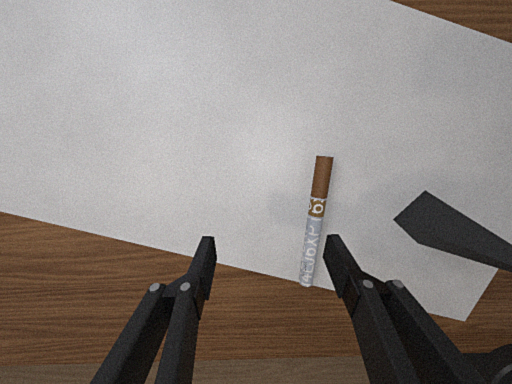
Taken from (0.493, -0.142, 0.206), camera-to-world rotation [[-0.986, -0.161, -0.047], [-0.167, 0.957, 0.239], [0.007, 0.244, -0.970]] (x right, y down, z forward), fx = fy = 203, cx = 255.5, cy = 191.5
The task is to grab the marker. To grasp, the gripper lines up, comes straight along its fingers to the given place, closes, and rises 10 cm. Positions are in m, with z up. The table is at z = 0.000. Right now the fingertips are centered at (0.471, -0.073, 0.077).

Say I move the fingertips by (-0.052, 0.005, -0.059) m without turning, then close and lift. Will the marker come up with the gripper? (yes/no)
no
